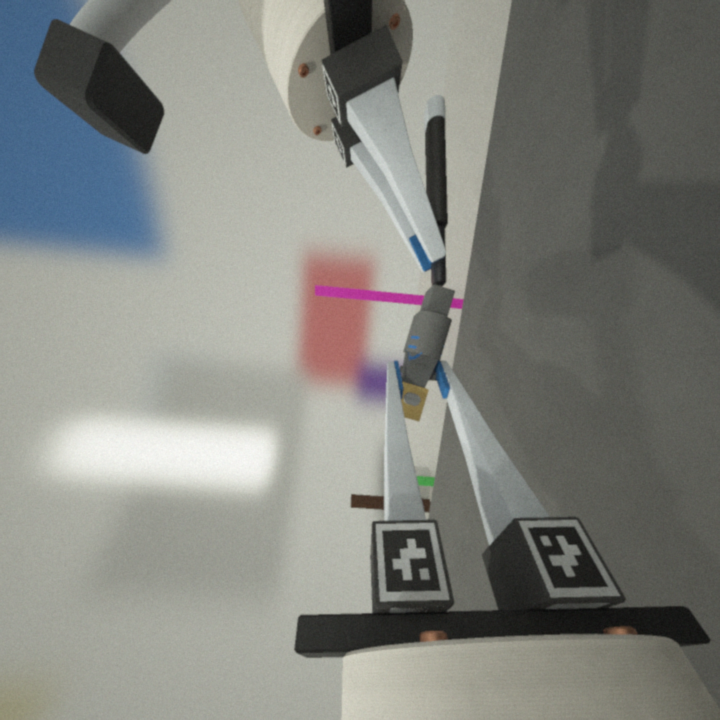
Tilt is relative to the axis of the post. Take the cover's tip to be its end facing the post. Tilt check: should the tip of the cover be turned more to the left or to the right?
left

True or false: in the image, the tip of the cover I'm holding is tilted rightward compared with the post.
True
